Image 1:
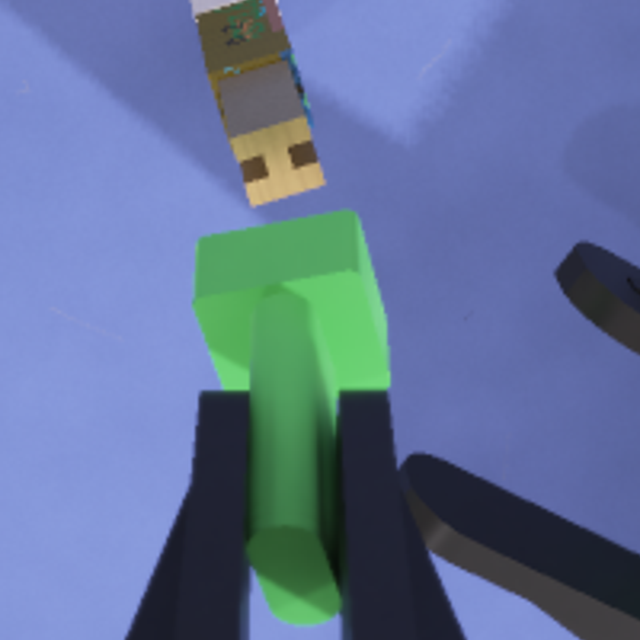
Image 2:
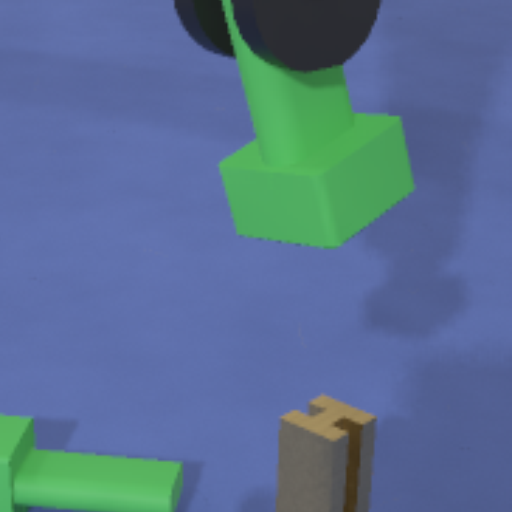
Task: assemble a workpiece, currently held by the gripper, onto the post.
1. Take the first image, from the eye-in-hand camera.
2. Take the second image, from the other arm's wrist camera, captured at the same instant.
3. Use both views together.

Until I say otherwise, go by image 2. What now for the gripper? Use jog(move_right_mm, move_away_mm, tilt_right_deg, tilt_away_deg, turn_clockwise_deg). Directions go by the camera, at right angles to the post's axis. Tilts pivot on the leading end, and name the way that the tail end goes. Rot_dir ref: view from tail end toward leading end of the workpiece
jog(1.9, -0.5, 15, 4, -1)

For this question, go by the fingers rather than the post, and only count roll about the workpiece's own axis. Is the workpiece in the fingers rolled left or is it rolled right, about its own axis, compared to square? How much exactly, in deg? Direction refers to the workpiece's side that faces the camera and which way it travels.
13.2° right
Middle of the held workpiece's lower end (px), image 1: [293, 281]
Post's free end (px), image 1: [278, 162]
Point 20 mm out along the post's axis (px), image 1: [298, 234]
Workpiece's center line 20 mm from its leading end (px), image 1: [294, 421]
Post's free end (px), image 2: [328, 417]
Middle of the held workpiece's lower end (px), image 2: [325, 212]
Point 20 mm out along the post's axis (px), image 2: [336, 278]
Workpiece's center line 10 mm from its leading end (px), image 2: [308, 137]
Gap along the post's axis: 0.0286 m
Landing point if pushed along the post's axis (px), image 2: [314, 414]
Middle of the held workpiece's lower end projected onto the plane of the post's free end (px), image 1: [265, 171]

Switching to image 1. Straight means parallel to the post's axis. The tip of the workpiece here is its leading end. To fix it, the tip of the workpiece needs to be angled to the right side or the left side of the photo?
It needs to be angled to the left side.

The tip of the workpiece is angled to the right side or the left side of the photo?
It is angled to the right side.
